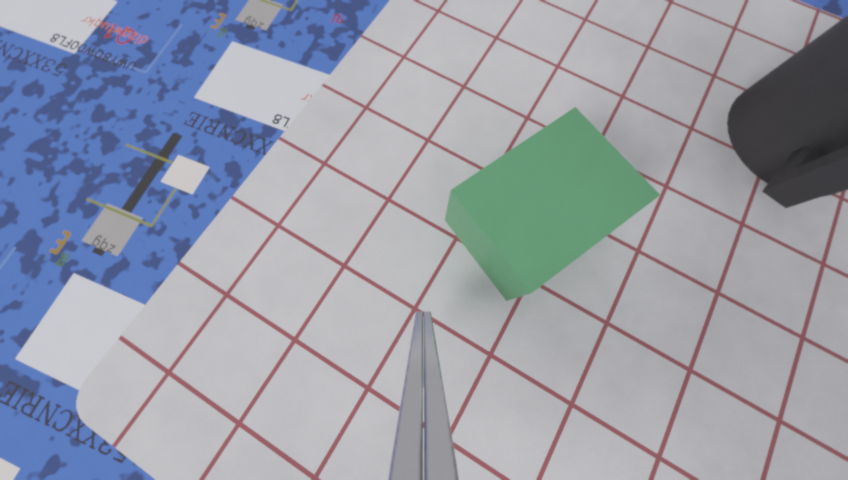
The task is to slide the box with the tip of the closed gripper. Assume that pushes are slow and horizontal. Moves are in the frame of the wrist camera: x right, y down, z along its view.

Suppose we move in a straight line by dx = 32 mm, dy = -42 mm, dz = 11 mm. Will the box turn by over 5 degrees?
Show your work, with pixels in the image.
The push goes from (423, 322) to (497, 219).
In the image, it goes mostly up.
The center of mass is at (539, 209).
The push's line passes left of the center of mass.
Pushing up, left of the center of mass, turns it clockwise.
Answer: Yes

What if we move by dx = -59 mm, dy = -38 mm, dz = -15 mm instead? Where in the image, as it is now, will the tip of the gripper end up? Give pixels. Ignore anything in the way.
(259, 228)

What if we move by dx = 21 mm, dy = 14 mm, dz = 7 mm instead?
(473, 351)

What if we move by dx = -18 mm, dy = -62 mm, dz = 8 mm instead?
(381, 174)
